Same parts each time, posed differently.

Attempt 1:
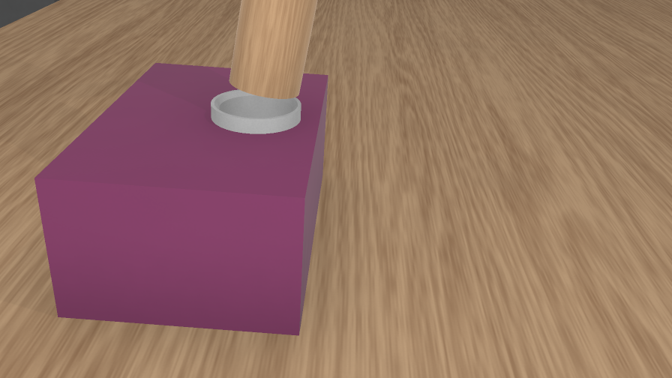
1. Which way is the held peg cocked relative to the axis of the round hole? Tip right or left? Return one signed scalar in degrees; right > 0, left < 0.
-9.1
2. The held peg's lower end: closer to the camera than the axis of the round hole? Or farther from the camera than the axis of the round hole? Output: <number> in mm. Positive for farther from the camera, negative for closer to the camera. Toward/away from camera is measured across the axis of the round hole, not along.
3
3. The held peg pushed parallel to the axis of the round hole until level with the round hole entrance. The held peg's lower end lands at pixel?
(264, 101)
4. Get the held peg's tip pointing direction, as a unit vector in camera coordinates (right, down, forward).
[-0.21, 0.89, 0.40]

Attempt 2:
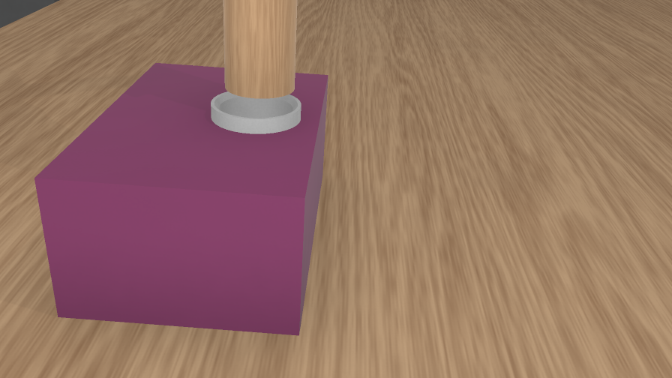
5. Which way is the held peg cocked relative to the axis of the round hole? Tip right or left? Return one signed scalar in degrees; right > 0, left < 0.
0.0
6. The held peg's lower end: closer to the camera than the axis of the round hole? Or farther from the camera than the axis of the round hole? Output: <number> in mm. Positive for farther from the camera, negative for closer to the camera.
8
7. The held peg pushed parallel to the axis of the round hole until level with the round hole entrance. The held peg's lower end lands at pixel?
(259, 97)
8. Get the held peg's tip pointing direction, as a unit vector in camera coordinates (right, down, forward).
[-0.06, 0.89, 0.45]

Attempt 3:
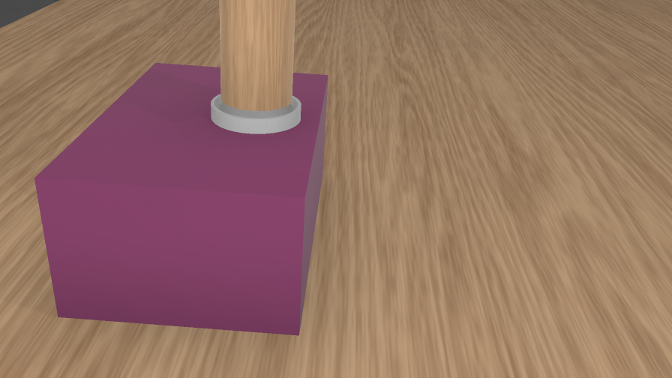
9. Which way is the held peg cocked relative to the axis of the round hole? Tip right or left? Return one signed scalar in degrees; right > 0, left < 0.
-0.4
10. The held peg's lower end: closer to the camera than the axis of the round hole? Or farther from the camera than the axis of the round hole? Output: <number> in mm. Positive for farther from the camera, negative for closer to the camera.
0
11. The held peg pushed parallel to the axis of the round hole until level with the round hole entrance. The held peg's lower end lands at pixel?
(256, 103)
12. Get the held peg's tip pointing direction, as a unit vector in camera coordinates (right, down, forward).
[-0.07, 0.89, 0.45]
